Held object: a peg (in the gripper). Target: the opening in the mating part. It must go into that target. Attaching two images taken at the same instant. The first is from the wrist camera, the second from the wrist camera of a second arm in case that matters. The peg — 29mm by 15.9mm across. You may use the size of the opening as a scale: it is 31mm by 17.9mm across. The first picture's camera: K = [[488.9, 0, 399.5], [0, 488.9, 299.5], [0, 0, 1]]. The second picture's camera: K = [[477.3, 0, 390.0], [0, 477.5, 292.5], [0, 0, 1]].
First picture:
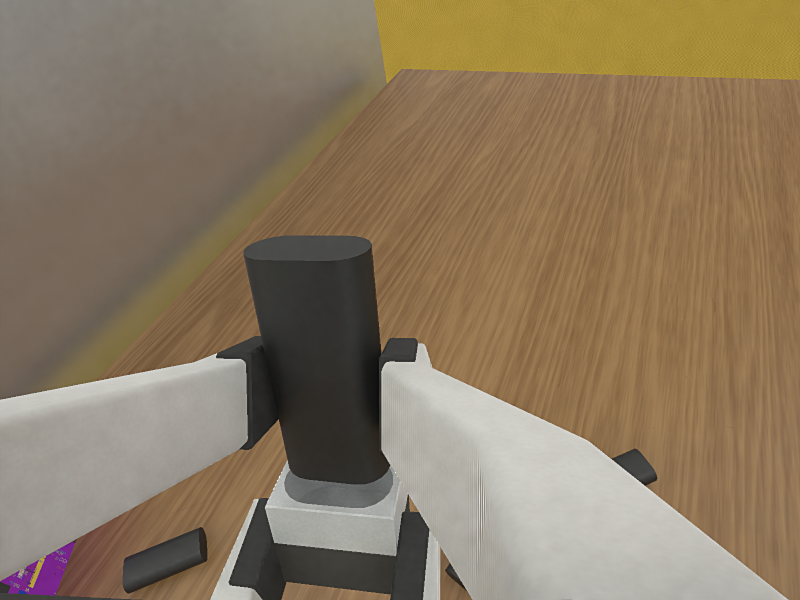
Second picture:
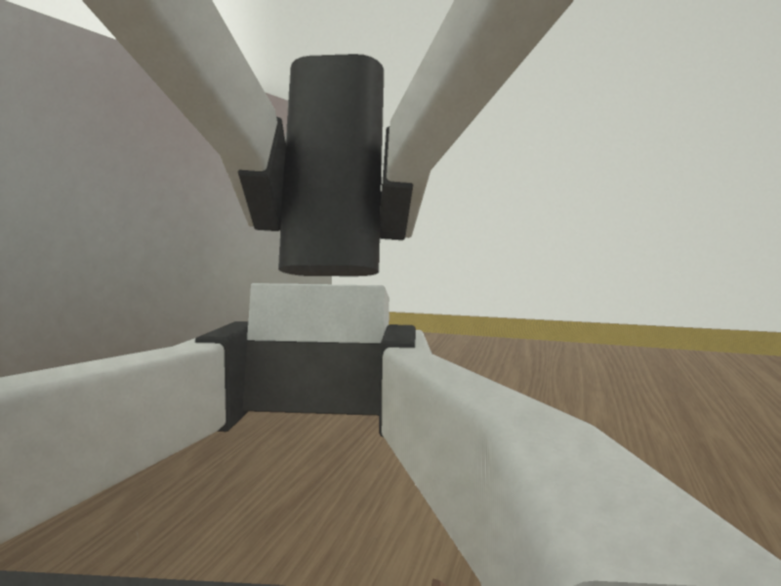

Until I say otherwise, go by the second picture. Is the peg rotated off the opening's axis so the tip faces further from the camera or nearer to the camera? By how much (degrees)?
1° nearer
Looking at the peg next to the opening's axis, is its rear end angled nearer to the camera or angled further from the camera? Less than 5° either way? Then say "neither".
neither
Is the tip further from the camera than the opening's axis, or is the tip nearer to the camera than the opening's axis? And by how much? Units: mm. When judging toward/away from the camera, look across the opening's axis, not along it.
2 mm further
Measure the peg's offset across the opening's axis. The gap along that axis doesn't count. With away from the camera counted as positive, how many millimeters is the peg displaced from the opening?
2 mm
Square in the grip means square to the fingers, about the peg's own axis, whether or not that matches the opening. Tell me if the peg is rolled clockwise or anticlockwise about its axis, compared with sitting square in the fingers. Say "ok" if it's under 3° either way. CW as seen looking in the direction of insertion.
Clockwise
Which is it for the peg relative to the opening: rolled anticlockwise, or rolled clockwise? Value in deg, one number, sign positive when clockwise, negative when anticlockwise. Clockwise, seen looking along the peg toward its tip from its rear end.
+2
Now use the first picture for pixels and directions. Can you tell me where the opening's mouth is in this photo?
x=338, y=479
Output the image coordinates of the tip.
x=339, y=460
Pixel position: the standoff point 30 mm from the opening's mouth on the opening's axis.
x=324, y=394
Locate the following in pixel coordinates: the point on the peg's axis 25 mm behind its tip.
x=328, y=386
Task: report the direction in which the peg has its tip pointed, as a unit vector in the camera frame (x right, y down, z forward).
[0.06, 0.90, 0.44]
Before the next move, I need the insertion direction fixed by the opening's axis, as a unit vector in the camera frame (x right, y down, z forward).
[0.06, 0.89, 0.46]
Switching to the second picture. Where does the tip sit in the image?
x=328, y=271
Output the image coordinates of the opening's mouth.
x=325, y=290
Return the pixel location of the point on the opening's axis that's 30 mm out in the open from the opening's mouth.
x=329, y=188
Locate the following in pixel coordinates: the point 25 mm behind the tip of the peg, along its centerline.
x=332, y=188
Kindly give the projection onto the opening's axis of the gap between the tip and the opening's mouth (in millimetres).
6
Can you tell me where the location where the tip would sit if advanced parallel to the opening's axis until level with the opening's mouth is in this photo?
x=328, y=291
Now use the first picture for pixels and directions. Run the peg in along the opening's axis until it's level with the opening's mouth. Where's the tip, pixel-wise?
x=341, y=475
